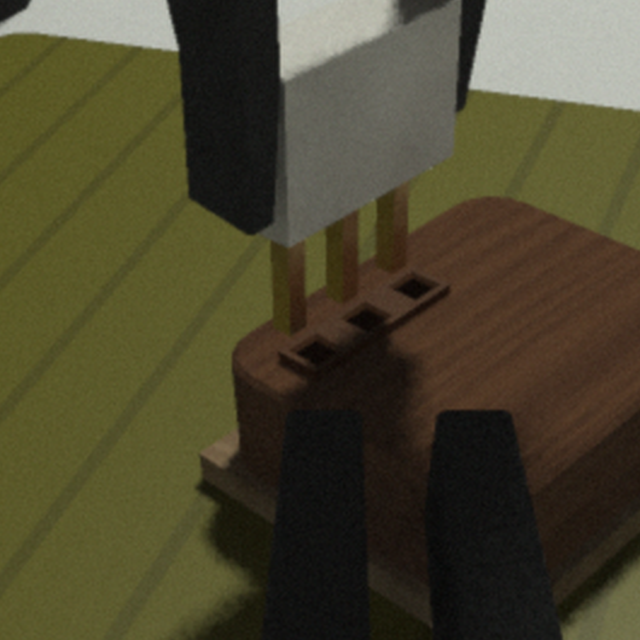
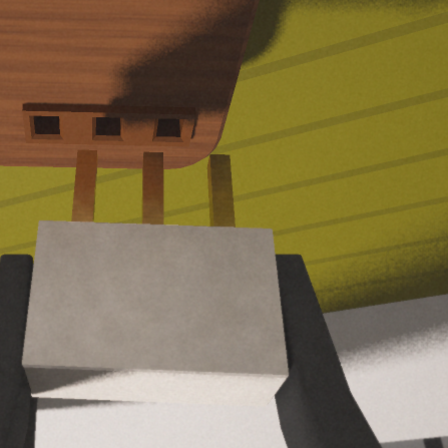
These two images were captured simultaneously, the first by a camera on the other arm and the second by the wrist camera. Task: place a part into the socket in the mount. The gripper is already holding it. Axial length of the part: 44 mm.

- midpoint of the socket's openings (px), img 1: [366, 316]
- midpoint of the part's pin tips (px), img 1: [341, 295]
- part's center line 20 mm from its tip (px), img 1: [341, 181]
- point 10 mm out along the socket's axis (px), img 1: [365, 265]
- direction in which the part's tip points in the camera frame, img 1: [0.02, 0.77, 0.63]
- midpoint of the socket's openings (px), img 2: [108, 129]
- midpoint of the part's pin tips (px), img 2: [152, 158]
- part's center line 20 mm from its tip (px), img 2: [152, 250]
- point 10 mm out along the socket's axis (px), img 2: [108, 169]
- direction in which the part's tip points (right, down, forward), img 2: [0.04, -0.87, 0.50]
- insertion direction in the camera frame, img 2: [0.00, -0.87, 0.50]
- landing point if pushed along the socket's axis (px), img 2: [151, 121]
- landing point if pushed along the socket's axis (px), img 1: [343, 344]
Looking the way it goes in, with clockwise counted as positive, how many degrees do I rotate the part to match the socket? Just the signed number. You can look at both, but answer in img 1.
+2
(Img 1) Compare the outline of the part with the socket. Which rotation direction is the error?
Counterclockwise
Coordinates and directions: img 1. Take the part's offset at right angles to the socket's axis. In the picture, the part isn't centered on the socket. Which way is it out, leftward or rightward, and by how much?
Leftward, 3.8 mm
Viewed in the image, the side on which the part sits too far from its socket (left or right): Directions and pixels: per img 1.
Left
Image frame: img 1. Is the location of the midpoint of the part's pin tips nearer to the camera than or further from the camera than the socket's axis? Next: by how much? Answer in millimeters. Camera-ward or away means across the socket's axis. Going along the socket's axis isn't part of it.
nearer, 7.5 mm
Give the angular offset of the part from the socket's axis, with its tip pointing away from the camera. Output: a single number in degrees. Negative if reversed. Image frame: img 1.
-2
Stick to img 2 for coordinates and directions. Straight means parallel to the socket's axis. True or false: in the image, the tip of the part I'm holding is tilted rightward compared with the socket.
True
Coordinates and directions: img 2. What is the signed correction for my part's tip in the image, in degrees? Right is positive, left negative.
-2°
